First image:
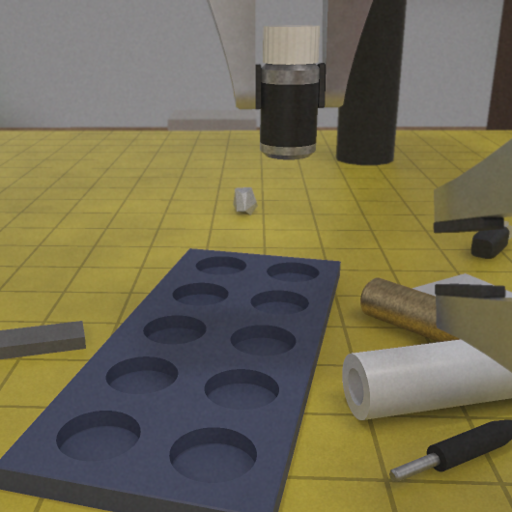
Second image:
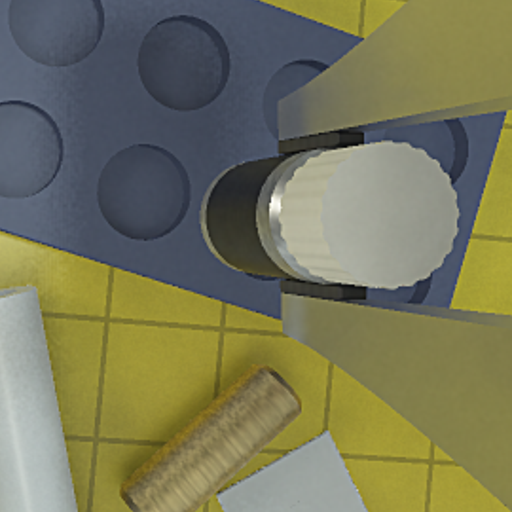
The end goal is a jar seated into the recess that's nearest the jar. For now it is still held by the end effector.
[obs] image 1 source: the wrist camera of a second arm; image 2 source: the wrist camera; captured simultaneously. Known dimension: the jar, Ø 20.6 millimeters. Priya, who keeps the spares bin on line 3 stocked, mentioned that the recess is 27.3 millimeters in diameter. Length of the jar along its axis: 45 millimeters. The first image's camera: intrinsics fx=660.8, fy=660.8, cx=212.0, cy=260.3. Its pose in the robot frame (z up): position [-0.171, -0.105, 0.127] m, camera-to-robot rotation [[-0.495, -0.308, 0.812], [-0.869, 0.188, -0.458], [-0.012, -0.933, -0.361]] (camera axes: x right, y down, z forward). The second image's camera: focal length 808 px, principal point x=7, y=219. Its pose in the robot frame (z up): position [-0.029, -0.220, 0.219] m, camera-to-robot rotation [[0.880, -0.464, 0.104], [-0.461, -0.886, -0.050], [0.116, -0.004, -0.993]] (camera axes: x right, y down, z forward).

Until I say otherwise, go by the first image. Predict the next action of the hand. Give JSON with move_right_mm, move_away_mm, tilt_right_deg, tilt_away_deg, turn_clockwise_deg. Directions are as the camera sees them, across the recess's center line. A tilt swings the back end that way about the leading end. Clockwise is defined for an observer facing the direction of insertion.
{"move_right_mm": -7.9, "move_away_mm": 1.6, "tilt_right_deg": 0, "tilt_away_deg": 0, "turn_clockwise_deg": 0}

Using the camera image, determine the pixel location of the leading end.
x=287, y=154

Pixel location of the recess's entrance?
x=263, y=339

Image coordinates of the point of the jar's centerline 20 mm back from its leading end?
x=289, y=99

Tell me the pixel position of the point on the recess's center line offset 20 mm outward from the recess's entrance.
x=263, y=295

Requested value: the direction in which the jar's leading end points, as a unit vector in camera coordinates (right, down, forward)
[0.01, 0.93, 0.36]

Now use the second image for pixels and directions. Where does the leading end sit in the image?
x=249, y=217

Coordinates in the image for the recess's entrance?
x=144, y=192

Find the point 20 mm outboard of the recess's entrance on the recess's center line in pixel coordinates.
x=166, y=189

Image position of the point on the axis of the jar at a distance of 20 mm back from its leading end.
x=300, y=216

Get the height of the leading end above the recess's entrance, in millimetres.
78.1

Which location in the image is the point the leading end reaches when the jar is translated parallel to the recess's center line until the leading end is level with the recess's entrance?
x=135, y=219

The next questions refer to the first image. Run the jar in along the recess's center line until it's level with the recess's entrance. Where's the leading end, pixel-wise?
x=282, y=342
